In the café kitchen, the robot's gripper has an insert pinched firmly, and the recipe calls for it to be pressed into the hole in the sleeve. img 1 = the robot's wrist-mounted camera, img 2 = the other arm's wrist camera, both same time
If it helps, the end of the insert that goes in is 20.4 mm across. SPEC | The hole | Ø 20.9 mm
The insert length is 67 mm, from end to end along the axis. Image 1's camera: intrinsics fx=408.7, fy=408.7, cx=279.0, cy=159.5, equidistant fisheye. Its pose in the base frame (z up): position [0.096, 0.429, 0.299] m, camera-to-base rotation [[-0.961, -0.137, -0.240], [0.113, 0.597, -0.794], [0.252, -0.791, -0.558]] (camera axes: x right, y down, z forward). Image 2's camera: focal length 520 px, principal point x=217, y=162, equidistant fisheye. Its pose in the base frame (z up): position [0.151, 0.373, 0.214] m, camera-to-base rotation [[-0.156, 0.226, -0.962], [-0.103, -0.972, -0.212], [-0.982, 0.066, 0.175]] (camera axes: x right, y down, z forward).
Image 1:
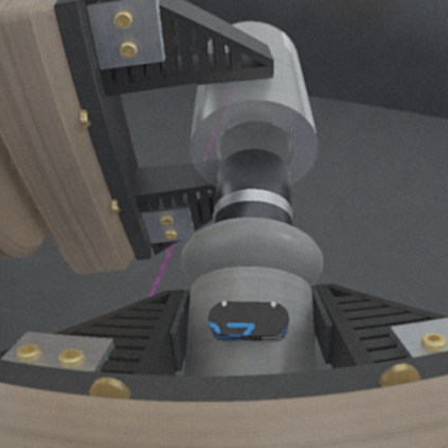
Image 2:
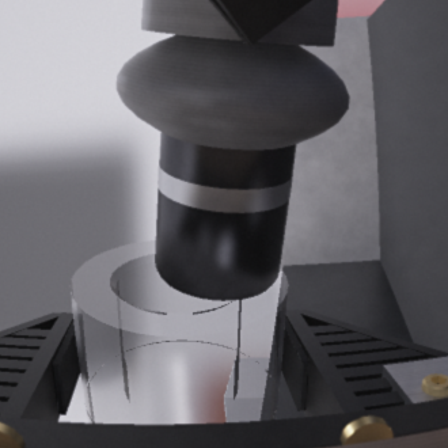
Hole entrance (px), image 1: x=254, y=152
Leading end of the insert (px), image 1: x=254, y=172
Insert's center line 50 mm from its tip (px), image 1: x=250, y=345
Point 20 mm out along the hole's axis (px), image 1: x=257, y=208
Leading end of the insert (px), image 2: x=216, y=269
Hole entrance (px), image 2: x=179, y=278
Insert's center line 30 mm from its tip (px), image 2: x=233, y=86
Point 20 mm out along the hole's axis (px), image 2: x=177, y=160
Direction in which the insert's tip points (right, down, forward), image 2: [-0.08, 0.95, 0.29]
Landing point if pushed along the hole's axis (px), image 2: x=216, y=278
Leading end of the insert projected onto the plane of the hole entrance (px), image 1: x=254, y=168
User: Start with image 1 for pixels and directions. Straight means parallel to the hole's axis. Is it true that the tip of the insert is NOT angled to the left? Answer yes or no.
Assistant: yes
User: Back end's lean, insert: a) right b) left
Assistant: b
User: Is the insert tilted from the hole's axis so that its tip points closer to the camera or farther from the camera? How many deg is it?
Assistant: Closer, 3.4 deg
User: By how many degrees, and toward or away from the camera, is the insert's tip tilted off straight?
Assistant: 3.4 degrees, toward the camera.
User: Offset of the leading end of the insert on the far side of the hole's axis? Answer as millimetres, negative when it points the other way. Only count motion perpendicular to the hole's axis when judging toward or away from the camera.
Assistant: 6.2
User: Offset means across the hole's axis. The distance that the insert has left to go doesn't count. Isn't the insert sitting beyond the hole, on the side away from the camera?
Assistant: Yes
